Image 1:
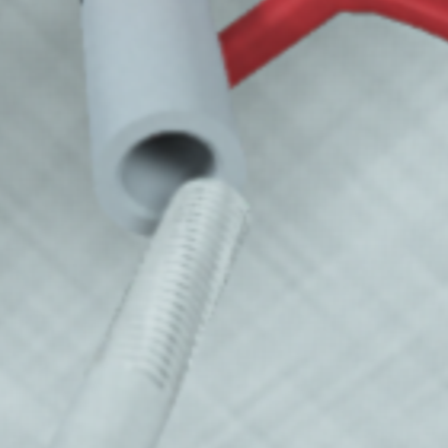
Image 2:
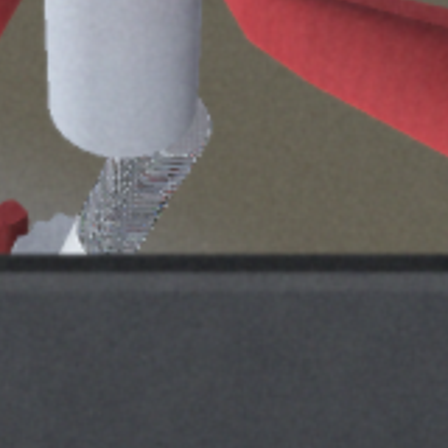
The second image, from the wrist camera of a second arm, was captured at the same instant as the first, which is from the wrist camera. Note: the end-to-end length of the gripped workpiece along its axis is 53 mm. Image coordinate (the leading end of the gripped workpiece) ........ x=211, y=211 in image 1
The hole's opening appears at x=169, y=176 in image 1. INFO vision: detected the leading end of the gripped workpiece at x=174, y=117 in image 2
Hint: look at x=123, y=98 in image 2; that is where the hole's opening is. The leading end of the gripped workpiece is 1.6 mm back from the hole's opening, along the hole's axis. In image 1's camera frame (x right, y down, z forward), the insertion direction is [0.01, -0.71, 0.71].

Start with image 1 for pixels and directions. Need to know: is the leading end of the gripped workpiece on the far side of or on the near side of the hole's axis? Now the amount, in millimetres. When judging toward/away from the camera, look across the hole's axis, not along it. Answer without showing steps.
far side, 3.8 mm
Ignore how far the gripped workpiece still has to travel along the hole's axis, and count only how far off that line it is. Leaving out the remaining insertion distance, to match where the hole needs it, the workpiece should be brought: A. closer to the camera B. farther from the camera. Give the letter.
A
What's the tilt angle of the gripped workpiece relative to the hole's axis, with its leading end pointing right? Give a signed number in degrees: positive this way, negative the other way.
21
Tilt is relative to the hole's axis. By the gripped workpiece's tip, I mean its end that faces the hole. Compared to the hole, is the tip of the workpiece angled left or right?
Right.
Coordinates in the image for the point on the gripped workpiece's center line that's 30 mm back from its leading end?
x=115, y=418
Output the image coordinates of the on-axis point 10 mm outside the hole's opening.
x=179, y=239
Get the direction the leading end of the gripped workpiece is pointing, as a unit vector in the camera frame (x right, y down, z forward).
[0.36, -0.67, 0.65]
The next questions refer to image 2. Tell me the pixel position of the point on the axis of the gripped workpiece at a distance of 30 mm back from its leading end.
x=105, y=236
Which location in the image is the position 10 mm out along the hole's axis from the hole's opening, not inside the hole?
x=123, y=169
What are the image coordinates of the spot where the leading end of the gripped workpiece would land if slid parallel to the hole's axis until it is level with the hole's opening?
x=174, y=105
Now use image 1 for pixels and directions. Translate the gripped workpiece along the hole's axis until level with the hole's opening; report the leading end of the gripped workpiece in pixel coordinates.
x=209, y=202
